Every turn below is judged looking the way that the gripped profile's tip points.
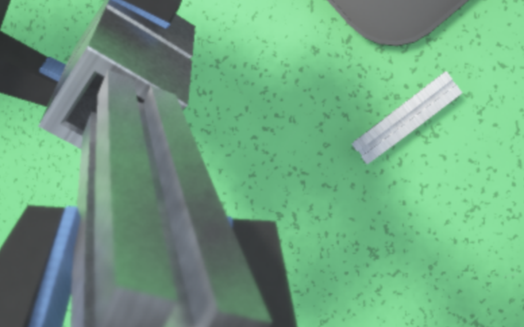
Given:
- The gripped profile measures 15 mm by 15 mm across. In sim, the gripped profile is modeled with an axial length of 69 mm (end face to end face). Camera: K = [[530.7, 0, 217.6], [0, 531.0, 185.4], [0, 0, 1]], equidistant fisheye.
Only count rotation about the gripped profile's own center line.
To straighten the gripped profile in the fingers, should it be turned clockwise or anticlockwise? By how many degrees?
23 degrees anticlockwise
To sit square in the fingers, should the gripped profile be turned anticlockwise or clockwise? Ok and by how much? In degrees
23 degrees anticlockwise
